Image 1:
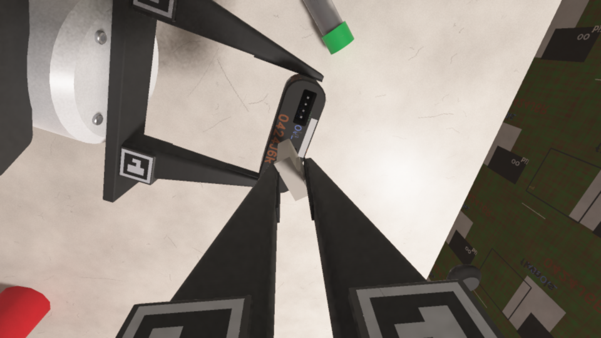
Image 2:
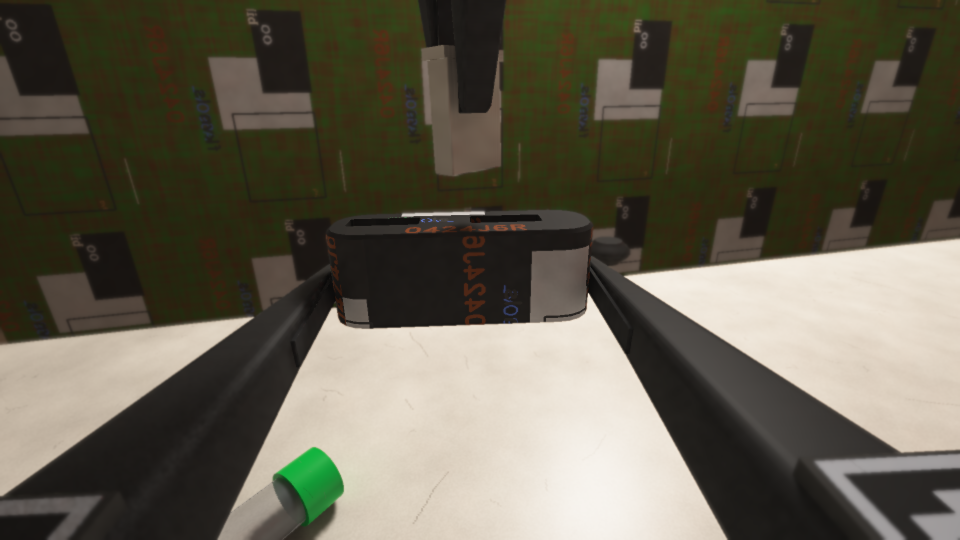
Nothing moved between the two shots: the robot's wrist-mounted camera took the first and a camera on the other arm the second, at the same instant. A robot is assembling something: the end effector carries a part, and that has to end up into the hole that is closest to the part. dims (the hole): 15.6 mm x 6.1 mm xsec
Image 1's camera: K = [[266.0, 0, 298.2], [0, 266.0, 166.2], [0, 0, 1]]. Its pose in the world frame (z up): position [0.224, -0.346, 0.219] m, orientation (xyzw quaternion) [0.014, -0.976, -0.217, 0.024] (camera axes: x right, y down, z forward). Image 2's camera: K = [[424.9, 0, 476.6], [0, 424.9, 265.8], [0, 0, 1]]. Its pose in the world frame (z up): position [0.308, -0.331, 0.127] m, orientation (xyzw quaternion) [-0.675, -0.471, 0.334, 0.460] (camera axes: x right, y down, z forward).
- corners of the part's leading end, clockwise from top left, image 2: [434, 174], [483, 165], [502, 166], [453, 176]
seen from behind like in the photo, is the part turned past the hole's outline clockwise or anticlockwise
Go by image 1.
anticlockwise
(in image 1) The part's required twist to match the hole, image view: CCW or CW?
CW
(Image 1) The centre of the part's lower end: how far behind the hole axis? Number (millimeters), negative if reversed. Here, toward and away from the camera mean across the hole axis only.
-7.2
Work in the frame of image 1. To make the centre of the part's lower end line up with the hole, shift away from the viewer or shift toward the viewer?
away
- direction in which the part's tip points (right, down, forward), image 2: [0.04, 0.93, 0.36]
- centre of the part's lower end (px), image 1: [291, 155]
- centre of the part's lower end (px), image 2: [469, 170]
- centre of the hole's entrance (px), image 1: [285, 161]
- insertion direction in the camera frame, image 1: [-0.04, -0.42, 0.90]
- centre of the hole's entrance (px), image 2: [505, 218]
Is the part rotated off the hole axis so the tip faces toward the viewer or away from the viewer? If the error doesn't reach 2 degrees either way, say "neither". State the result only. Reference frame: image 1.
neither
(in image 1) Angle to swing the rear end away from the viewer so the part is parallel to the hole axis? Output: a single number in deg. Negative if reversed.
1
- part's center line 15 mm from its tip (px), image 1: [292, 170]
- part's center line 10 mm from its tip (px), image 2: [467, 120]
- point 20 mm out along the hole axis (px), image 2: [505, 122]
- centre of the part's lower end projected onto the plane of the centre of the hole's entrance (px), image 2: [470, 219]
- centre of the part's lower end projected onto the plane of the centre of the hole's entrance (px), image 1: [291, 146]
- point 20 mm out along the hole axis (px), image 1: [285, 181]
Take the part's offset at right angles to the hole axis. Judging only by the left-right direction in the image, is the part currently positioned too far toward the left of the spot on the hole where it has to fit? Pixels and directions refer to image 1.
No
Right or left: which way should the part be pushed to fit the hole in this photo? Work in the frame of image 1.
It should be pushed to the left.
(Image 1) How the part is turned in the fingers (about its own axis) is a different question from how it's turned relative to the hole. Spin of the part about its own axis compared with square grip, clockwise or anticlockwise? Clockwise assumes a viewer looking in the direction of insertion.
anticlockwise
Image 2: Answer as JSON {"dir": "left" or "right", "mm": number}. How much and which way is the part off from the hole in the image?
{"dir": "left", "mm": 7.6}
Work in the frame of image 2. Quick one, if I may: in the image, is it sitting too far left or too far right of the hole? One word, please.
left
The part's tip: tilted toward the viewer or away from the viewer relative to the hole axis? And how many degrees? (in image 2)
0 degrees
